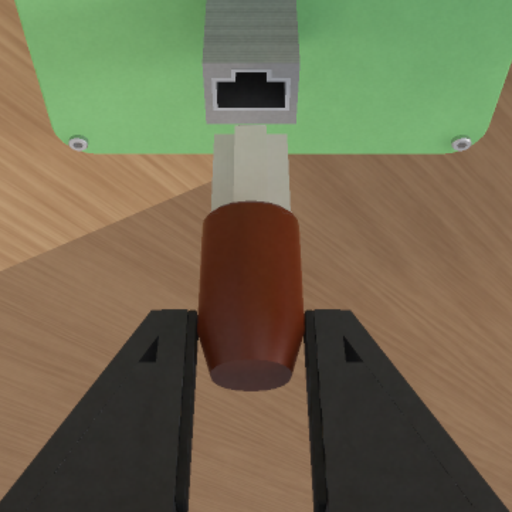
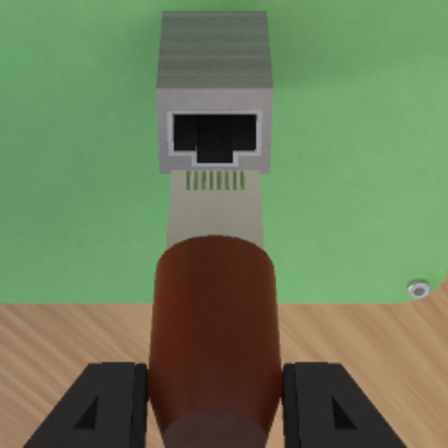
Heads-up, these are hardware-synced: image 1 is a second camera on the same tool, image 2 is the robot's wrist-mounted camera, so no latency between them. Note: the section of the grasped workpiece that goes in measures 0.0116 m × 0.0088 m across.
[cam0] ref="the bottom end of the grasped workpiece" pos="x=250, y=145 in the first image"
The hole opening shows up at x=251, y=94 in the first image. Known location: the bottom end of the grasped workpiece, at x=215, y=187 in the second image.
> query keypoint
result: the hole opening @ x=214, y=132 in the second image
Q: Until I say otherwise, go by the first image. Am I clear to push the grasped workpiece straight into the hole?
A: Yes. It's lined up and straight, so guide it straight in.
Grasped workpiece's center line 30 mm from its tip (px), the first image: x=250, y=321
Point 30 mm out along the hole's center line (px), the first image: x=251, y=247
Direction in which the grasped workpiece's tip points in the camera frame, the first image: [0.00, -0.72, 0.70]
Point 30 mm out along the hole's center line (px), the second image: x=214, y=297
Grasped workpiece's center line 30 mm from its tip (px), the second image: x=214, y=379
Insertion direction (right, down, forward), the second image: [0.00, -0.57, 0.82]
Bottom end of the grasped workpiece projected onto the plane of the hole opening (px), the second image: x=215, y=133
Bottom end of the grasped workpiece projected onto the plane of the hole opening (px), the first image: x=250, y=94
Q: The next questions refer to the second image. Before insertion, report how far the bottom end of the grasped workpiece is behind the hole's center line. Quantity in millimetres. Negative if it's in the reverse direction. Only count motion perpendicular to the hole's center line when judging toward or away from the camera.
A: 0.0
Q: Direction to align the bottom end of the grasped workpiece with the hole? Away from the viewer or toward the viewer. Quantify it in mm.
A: 0.0 mm
